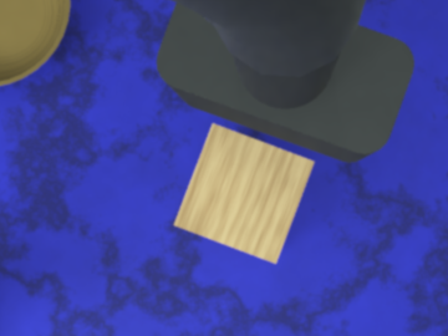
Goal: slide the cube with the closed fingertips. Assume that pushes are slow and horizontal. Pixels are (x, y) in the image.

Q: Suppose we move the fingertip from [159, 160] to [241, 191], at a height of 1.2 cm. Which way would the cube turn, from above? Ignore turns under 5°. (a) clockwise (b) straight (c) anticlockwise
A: b
